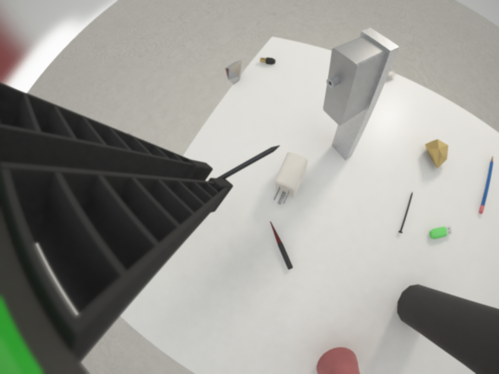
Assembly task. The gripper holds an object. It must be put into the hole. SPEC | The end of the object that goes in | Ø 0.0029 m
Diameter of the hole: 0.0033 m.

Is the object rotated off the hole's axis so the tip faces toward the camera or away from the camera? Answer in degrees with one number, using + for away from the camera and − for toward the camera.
-12
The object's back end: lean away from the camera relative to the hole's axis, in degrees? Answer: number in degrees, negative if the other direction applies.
+12
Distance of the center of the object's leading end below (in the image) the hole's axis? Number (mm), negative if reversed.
+18.1
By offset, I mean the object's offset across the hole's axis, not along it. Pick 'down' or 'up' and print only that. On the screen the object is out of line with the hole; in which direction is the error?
down
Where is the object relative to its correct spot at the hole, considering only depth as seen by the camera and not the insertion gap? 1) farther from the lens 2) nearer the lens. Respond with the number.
2
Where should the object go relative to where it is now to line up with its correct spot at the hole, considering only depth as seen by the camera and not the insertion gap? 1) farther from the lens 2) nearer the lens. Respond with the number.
1
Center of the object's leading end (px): (279, 145)
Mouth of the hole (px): (329, 83)
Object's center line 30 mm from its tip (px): (231, 172)
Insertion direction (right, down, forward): [0.83, -0.55, 0.08]
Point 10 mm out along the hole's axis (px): (320, 88)
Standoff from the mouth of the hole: 75.6 mm
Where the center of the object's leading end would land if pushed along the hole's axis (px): (371, 89)
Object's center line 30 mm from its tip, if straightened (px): (232, 175)
